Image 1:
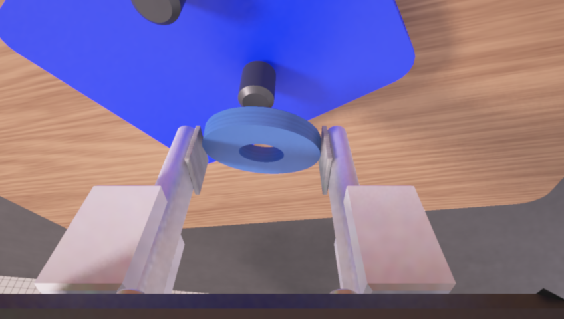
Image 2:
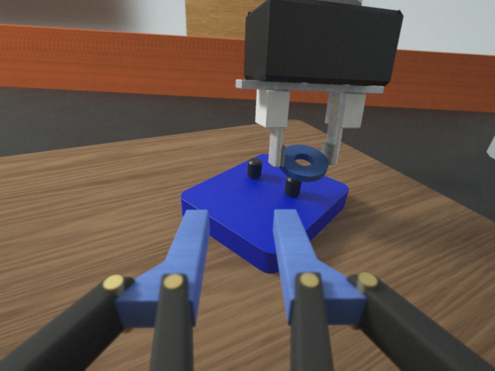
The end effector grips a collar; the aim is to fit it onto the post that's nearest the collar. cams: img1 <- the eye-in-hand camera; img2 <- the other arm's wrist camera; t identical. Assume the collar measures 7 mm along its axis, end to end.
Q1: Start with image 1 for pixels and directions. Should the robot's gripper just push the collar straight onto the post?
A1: No. Swing the collar's tail end 13° toward the camera, pivoting on its leading end. Move the collar 0.4 cm left and 0.3 cm toward the camera. Then slide it straight on.
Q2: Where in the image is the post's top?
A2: (255, 103)
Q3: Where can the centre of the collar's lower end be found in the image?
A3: (263, 137)
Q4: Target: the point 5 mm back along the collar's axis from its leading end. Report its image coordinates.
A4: (261, 149)
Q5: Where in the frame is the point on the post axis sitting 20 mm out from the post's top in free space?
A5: (250, 143)
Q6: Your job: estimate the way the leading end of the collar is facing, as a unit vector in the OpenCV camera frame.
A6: [0.07, -0.92, 0.38]
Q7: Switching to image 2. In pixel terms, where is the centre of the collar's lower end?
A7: (302, 165)
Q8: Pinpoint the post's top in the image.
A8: (294, 176)
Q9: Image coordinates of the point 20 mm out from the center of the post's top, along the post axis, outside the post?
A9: (297, 157)
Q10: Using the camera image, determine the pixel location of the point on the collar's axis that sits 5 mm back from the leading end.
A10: (303, 161)
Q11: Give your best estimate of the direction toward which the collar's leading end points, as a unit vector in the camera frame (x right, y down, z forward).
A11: [-0.07, 0.71, 0.71]
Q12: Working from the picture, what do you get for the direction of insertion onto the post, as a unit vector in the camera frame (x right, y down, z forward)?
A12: [-0.06, 0.85, 0.53]
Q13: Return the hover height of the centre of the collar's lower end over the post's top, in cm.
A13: 1.4
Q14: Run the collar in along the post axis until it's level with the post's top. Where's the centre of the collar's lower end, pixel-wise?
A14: (299, 178)
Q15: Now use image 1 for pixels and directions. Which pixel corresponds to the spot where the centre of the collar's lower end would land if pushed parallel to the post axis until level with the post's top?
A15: (265, 110)
